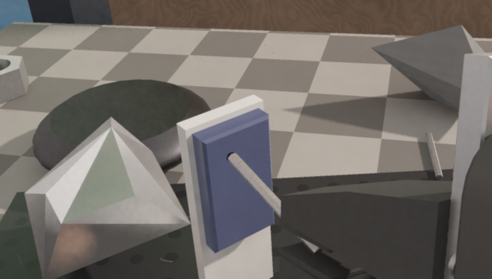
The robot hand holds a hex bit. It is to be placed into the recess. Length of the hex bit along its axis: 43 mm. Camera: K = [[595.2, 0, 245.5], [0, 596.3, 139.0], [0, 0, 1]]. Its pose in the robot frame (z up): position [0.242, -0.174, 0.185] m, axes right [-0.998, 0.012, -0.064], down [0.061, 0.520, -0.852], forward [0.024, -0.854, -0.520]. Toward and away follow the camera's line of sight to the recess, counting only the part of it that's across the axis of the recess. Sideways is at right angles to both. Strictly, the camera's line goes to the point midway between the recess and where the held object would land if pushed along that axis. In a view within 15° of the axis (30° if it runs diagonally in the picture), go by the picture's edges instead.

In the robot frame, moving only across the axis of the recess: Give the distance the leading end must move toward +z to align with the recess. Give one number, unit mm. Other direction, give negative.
-8.7
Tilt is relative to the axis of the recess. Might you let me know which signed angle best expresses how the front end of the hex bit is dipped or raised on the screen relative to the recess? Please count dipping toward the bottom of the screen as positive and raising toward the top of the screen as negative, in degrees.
-8°
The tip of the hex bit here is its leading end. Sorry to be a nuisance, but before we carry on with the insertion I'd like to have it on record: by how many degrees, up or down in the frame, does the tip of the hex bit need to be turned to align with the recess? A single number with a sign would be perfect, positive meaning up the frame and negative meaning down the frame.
-8°
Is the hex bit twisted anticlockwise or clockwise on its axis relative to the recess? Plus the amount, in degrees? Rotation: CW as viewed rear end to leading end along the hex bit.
Unclear from this view: probably between 21 degrees clockwise and 10 degrees anticlockwise. A closer look or another angle would help.
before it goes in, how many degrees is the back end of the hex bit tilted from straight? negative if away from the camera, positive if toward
-11°
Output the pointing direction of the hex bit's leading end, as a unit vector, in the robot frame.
[0.55, -0.81, 0.23]
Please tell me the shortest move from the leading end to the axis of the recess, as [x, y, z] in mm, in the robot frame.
[-5.4, -3.6, -8.7]
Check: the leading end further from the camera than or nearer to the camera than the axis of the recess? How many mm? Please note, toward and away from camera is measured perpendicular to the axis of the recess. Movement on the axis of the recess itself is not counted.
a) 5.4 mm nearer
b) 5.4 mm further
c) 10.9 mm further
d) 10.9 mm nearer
d
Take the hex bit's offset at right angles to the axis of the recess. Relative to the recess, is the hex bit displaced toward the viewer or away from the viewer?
Toward the viewer
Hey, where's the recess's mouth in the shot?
(230, 156)
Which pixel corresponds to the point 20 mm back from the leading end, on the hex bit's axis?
(269, 197)
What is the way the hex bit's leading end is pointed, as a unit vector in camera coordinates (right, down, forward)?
[-0.57, -0.58, 0.58]
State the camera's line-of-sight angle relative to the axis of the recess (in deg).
44 degrees
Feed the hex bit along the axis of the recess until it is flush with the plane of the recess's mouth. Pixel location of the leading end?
(212, 141)
